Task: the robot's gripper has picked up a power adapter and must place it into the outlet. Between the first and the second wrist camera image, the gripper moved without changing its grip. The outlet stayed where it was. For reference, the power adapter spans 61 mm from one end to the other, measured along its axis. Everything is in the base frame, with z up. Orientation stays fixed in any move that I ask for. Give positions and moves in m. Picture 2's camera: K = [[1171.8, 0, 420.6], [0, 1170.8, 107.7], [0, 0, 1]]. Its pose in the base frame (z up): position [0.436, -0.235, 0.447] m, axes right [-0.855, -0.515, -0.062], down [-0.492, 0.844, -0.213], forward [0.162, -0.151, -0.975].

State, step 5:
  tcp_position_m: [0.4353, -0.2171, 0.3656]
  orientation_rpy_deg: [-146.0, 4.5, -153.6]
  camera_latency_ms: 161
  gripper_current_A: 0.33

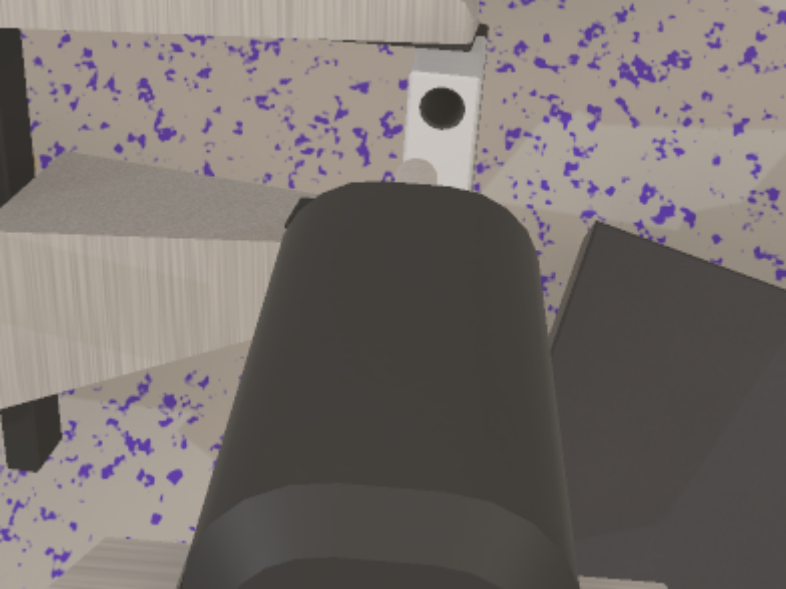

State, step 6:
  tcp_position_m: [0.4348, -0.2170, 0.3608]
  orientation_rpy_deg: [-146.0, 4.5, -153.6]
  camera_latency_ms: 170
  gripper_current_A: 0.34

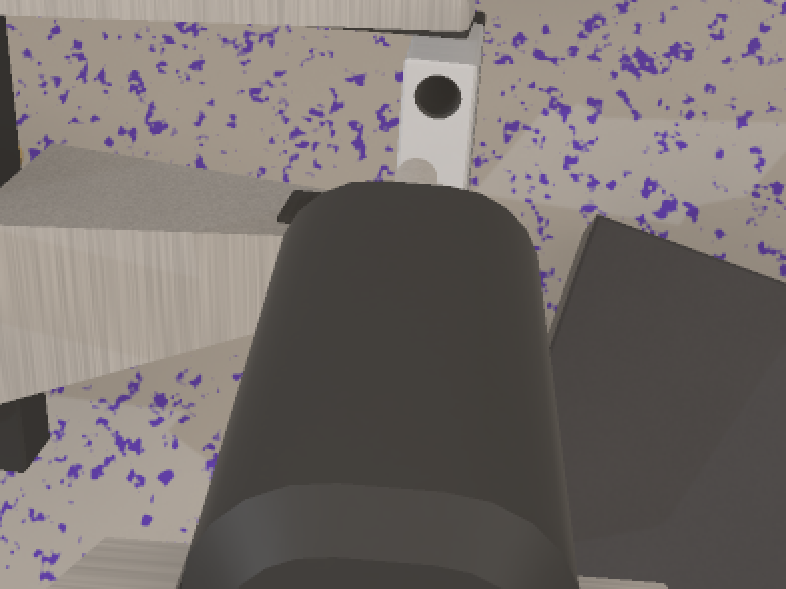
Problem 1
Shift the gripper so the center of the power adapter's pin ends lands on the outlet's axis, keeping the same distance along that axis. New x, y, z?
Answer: [0.4345, -0.2171, 0.3608]
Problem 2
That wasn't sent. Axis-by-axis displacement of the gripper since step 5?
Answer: [-0.0005, 0.0001, -0.0048]
